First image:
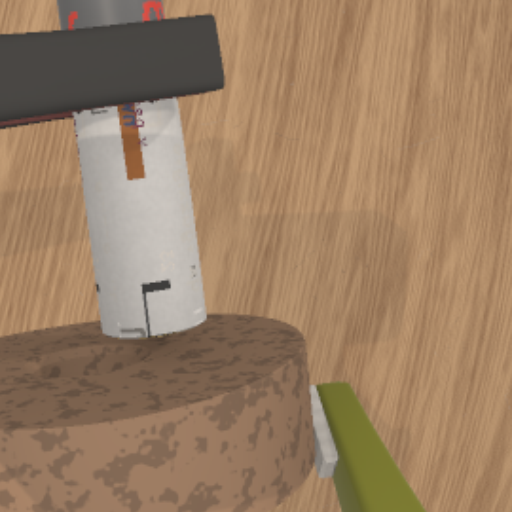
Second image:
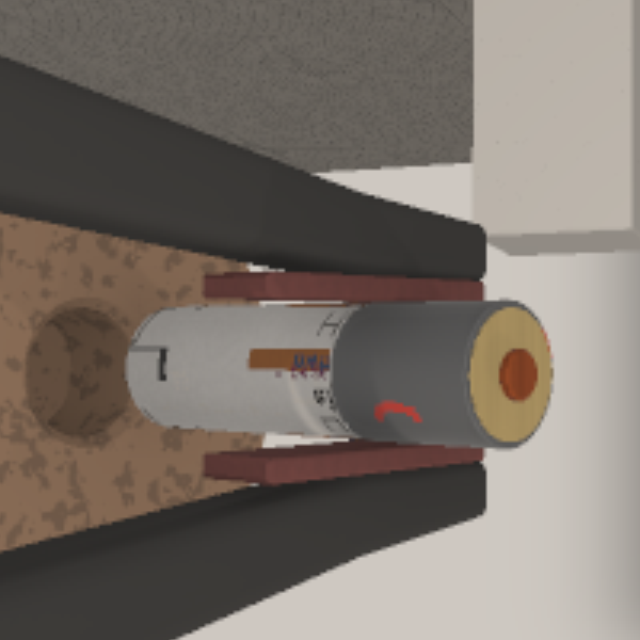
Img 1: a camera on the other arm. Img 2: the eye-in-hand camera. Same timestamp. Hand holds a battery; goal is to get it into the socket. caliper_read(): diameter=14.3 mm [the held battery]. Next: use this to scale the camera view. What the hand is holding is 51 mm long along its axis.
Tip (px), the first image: (154, 326)
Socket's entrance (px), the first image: (86, 359)
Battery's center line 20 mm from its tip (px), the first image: (135, 182)
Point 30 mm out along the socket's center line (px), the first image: (57, 140)
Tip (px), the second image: (173, 367)
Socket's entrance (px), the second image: (89, 372)
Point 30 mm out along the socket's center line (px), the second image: (271, 374)
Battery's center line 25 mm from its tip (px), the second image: (324, 370)
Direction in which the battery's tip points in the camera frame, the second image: [-0.77, 0.00, 0.64]
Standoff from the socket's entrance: 3 mm
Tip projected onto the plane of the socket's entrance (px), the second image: (157, 366)
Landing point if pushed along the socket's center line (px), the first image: (157, 346)

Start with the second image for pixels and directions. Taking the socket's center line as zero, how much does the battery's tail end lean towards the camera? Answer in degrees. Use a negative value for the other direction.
0.2

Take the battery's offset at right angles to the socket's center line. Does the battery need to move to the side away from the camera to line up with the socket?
No

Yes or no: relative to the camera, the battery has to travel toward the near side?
Yes

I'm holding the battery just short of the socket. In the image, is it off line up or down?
up

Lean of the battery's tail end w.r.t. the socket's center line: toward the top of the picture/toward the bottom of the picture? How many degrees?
0.5 degrees down
